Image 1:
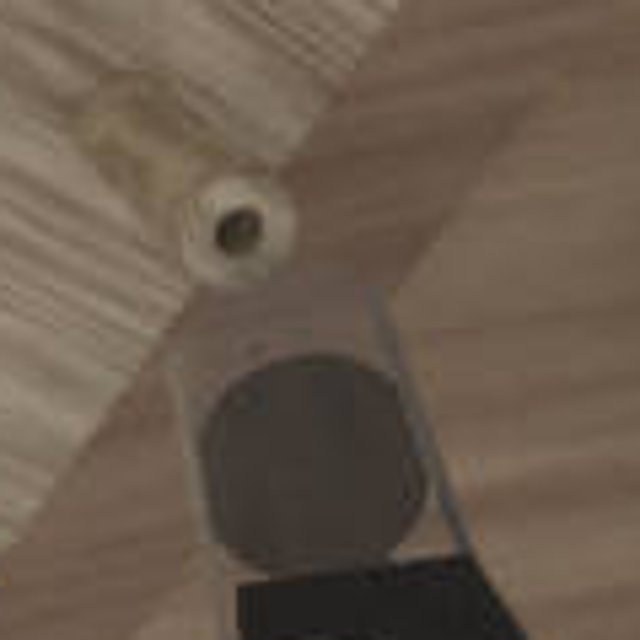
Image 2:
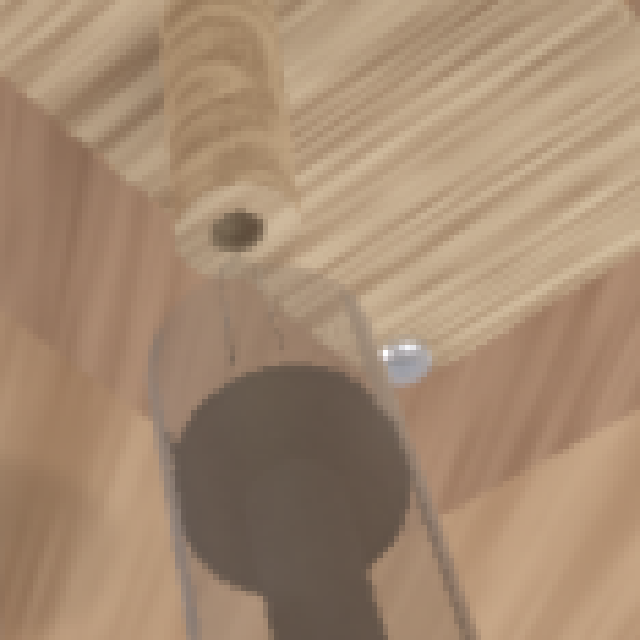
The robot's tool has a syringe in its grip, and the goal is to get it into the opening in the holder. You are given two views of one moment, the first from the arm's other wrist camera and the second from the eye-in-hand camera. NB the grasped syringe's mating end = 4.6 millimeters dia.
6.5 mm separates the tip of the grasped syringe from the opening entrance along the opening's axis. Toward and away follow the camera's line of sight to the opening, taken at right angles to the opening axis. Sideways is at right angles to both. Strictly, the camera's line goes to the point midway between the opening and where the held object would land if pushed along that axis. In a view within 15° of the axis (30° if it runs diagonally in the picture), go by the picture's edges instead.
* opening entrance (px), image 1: [239, 232]
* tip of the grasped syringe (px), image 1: [258, 267]
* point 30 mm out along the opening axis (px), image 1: [386, 370]
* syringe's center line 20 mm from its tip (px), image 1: [286, 374]
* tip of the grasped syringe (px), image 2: [237, 274]
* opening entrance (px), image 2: [237, 232]
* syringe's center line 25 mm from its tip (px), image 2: [272, 414]
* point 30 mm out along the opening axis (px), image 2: [261, 480]
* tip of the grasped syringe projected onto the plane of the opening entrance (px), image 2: [233, 224]
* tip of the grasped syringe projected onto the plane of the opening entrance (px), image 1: [229, 240]
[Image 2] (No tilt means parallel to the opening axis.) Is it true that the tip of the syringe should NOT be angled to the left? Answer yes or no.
yes
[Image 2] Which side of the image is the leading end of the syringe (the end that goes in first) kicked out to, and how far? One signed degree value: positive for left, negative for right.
4°
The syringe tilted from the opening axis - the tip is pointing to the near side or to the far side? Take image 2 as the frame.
far side
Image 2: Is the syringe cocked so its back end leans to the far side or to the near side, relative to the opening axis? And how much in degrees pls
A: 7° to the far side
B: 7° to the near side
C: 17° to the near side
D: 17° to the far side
C
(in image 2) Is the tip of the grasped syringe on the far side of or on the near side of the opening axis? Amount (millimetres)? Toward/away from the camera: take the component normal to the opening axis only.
near side, 1.1 mm
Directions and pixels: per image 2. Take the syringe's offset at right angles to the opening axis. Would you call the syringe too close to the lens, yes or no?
Yes
